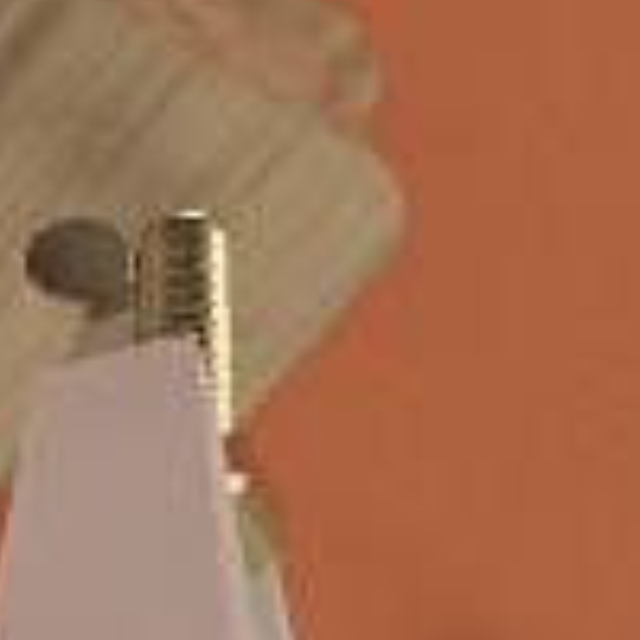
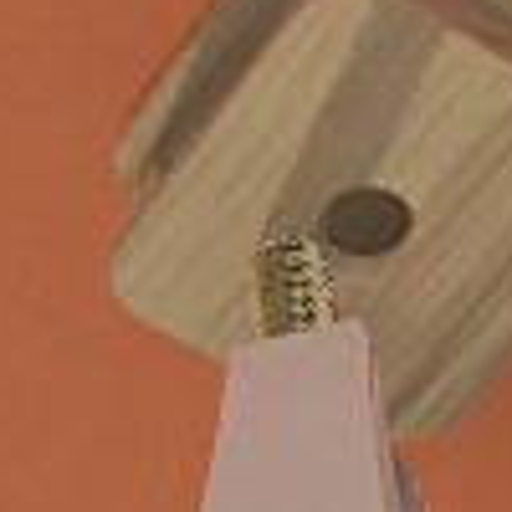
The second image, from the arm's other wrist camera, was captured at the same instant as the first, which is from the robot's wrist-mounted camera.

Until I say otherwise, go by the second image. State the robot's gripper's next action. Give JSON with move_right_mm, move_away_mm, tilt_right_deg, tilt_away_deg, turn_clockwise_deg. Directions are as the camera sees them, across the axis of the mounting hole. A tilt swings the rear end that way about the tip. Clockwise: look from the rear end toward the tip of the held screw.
{"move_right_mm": 6.3, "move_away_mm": -1.7, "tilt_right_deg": -2, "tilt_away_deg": 0, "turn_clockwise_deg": 0}
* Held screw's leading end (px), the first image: (182, 247)
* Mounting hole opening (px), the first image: (79, 270)
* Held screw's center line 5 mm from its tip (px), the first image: (182, 296)
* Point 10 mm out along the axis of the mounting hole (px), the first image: (78, 368)
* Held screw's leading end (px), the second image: (288, 267)
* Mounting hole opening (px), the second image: (369, 230)
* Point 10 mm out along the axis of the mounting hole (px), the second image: (381, 305)
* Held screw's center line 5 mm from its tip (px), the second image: (293, 304)
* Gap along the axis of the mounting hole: 1 mm
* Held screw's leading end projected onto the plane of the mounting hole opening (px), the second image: (287, 259)
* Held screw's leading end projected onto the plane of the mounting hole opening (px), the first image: (182, 237)
